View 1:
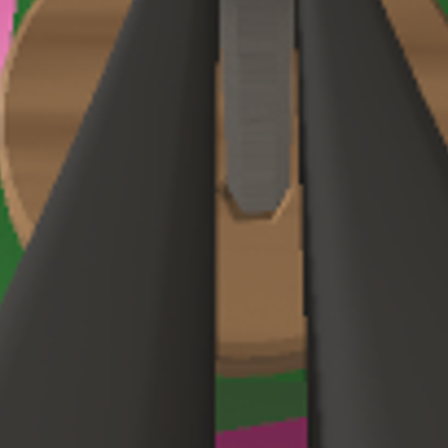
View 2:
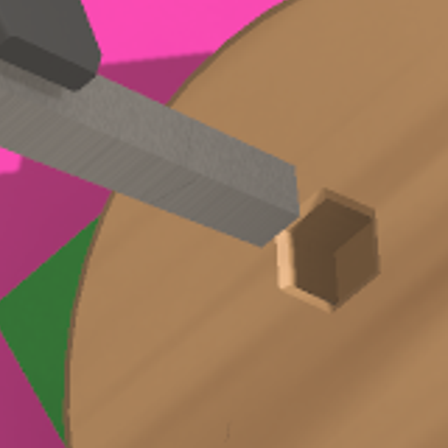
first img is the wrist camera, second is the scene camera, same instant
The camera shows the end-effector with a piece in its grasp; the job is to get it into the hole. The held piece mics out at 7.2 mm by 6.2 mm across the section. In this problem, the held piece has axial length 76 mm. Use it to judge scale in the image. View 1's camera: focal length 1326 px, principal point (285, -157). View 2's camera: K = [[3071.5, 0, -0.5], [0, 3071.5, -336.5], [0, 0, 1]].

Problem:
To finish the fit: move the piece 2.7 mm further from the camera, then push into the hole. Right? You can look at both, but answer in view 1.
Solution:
Not yet. Swing the piece's tail end 5 degrees to the right and 6 degrees nearer to the camera, pivoting on its tip. Then make that move, and guide it straight in.
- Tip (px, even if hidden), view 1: (258, 188)
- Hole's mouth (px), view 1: (255, 190)
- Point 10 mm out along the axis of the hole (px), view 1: (260, 158)
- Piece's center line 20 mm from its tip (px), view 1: (257, 94)
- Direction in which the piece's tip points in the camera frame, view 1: [-0.01, 0.68, 0.73]
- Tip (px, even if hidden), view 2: (258, 198)
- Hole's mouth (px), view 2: (327, 249)
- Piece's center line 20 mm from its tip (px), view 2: (152, 153)
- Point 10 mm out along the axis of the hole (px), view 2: (263, 222)
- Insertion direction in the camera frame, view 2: [0.53, 0.34, 0.78]
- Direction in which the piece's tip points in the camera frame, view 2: [0.42, 0.30, 0.86]
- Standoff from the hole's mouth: 7.8 mm
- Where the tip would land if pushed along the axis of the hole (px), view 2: (307, 219)
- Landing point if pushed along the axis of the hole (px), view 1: (254, 213)
